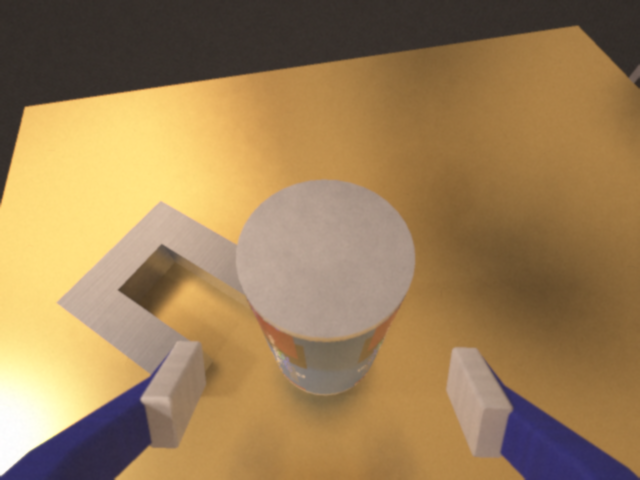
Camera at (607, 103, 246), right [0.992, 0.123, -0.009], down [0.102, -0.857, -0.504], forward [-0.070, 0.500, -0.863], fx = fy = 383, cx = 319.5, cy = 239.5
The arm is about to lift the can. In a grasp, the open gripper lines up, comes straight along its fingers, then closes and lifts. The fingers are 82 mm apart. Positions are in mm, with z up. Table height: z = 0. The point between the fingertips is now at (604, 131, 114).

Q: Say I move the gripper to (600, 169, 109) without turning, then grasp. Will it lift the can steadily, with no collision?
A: Yes.
